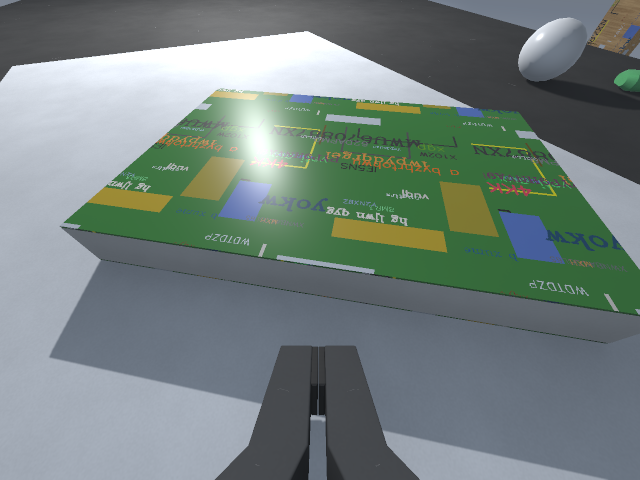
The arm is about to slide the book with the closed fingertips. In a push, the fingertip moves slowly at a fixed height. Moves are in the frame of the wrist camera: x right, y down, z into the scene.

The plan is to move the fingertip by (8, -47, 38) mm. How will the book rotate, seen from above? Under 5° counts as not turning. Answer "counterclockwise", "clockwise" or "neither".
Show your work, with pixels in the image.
The push goes from (318, 359) to (335, 221).
In the image, it goes mostly up.
The center of mass is at (346, 172).
The push's line passes through the center of mass.
Pushing up, through the center of mass, slides it with almost no turn.
Answer: neither
